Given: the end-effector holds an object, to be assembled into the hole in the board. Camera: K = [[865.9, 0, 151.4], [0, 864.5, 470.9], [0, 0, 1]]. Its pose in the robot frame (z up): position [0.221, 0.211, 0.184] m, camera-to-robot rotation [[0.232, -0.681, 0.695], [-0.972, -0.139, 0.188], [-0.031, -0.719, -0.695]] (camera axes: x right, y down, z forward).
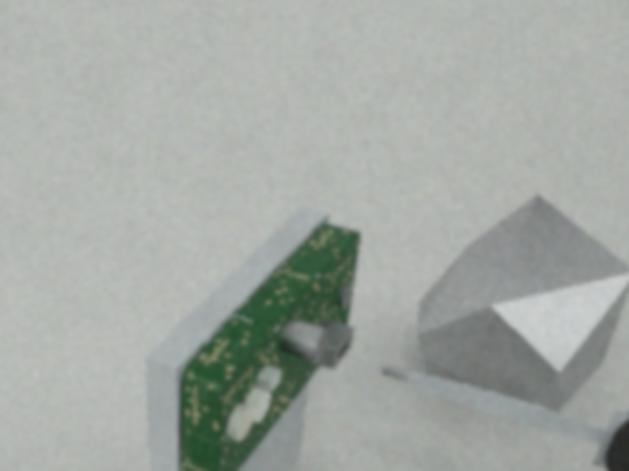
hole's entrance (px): [344, 348]
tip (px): [385, 369]
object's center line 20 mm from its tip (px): [471, 396]
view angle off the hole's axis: 75°
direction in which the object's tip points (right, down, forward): [-0.83, -0.35, 0.43]
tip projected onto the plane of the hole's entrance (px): [342, 355]

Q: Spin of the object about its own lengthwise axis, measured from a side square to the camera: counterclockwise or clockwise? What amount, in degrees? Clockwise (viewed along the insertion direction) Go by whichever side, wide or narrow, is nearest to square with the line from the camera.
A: Hard to tell from this view: probably between 21° clockwise and 19° counterclockwise. I'd look again from closer, or from another side.

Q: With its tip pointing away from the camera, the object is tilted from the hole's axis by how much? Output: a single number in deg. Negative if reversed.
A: 2

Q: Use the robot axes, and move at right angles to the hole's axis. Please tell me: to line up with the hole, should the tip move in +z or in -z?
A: +z

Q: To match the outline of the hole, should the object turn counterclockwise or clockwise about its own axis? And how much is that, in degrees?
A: Can't tell exactly from this view: somewhere between 27° counterclockwise and 68° counterclockwise. I'd look again from closer, or from another side.

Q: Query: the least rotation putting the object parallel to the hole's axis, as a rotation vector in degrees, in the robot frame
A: [1, 0, 1]

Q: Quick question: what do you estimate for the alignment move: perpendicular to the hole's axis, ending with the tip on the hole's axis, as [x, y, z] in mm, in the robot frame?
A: [0.1, 0.0, 2.0]

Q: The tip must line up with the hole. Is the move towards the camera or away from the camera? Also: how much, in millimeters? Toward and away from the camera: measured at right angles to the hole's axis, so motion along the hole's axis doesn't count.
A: Can't tell exactly from this view: somewhere between 3 mm towards and 8 mm away. A closer look or another angle would help.

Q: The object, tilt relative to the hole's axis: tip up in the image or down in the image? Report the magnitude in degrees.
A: 0°

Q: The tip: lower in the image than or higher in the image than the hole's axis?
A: lower

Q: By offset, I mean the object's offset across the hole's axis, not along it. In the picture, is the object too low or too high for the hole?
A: It's too low in the picture.
